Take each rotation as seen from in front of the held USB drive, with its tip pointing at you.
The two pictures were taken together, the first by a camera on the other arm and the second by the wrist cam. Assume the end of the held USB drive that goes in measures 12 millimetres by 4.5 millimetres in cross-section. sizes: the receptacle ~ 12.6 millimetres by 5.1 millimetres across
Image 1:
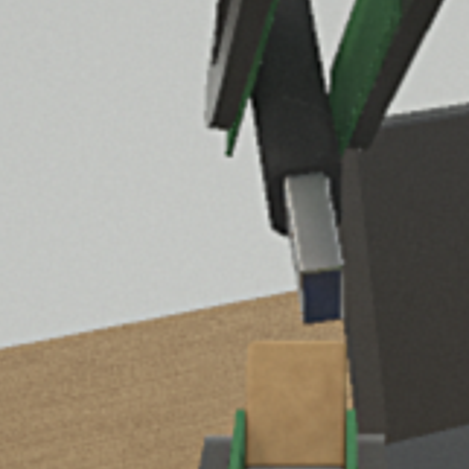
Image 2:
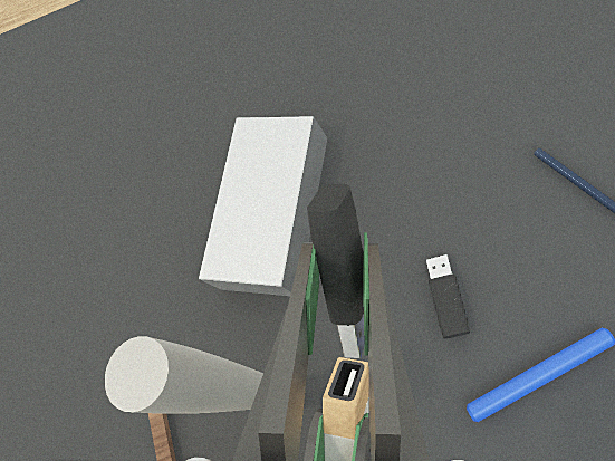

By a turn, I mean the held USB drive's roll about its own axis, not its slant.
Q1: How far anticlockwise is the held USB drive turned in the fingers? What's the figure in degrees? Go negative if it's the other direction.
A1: 14.1

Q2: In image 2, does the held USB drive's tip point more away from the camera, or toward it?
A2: away
